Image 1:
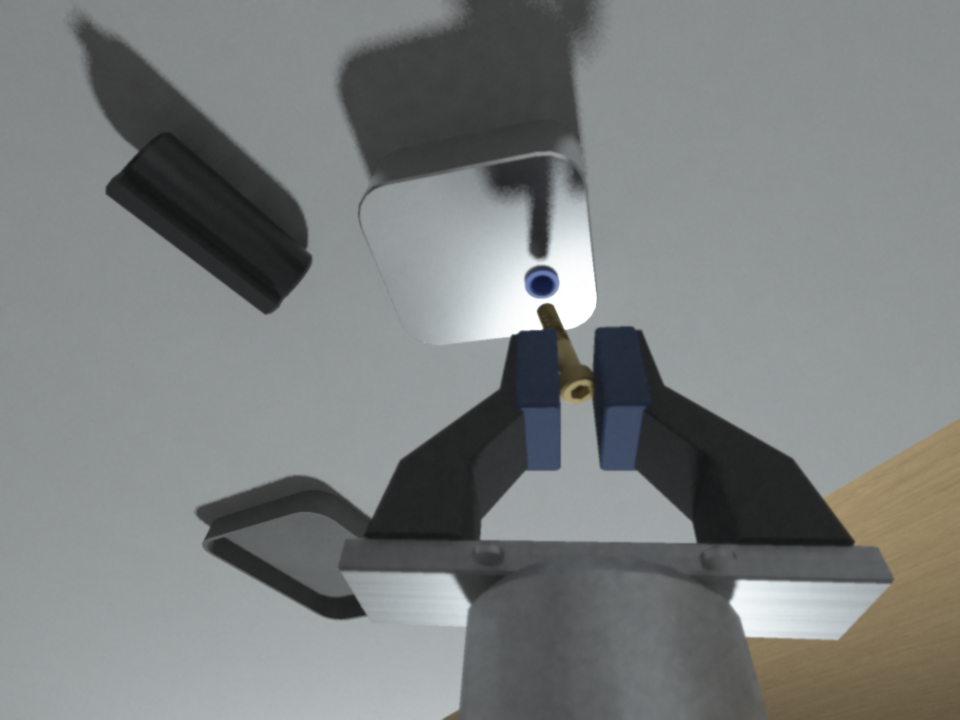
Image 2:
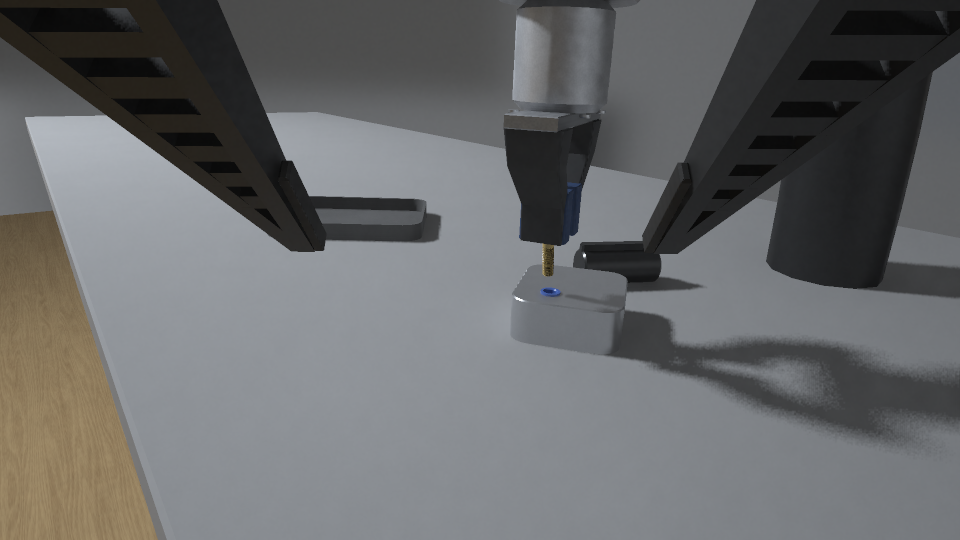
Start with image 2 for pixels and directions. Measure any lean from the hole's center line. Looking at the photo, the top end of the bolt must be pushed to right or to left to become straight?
right
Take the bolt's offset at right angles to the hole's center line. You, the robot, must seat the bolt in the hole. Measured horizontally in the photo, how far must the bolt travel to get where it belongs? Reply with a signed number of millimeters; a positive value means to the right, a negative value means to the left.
+2.0 mm
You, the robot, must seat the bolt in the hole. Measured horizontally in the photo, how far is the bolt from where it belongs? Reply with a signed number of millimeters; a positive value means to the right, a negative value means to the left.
-2.0 mm
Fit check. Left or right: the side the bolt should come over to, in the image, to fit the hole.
Right
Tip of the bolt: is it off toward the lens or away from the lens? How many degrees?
Away from the lens, 13°
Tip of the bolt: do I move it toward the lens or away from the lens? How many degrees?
Toward the lens, 13°
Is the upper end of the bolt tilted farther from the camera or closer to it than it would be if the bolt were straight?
closer
